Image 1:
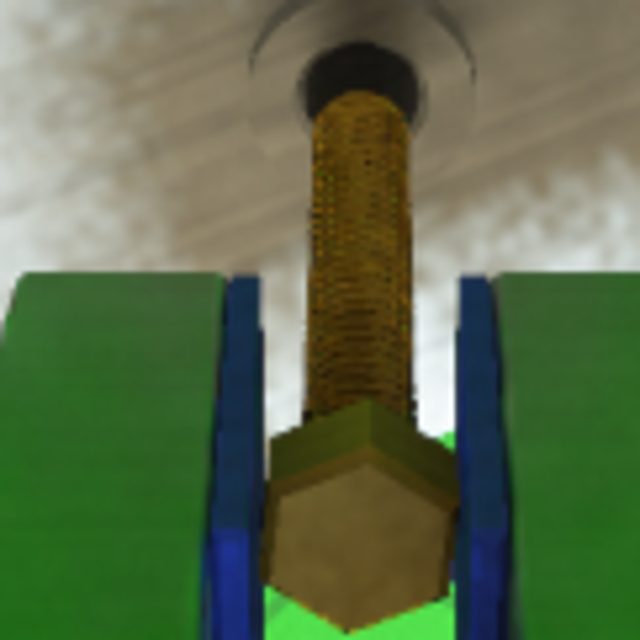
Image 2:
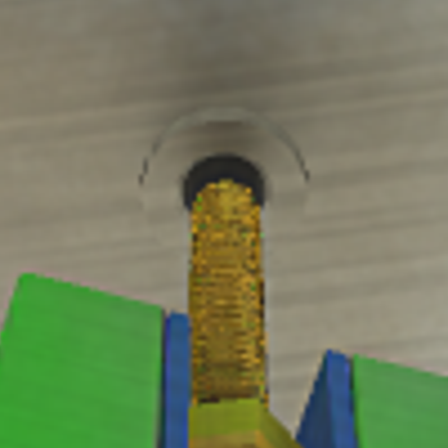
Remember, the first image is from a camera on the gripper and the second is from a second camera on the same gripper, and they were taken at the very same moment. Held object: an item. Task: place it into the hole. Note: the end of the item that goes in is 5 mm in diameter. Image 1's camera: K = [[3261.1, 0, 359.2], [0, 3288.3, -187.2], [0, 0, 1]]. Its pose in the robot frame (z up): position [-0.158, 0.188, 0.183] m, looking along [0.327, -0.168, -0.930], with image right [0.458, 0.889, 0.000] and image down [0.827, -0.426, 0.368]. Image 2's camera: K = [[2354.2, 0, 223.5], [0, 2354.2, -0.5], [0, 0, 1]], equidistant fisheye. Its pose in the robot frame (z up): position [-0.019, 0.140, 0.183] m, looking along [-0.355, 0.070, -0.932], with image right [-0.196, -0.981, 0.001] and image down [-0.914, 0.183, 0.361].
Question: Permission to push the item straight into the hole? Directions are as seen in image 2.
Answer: Yes. It's lined up and straight, so guide it straight in.
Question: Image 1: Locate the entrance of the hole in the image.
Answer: (361, 100)
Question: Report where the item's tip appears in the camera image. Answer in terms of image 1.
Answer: (361, 134)
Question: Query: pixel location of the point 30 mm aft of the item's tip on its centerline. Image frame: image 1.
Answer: (359, 462)
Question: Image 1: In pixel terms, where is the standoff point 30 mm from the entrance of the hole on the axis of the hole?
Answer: (361, 416)
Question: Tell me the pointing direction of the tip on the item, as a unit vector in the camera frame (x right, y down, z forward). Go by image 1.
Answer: [0.00, -0.37, 0.93]
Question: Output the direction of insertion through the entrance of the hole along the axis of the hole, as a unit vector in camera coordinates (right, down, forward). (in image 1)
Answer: [0.00, -0.37, 0.93]
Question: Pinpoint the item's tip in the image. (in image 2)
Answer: (225, 211)
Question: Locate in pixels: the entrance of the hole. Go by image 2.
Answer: (224, 195)
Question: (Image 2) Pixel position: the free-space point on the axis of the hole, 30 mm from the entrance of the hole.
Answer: (224, 414)
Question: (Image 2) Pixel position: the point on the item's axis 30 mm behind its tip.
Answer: (227, 439)
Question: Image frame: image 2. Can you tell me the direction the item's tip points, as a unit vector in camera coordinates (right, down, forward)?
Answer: [0.00, -0.36, 0.93]
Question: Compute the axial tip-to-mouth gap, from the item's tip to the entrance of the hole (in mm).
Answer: 3.2 mm
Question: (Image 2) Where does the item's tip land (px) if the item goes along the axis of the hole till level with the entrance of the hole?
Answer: (225, 191)
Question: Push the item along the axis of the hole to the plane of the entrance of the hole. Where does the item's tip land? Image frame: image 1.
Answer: (361, 105)
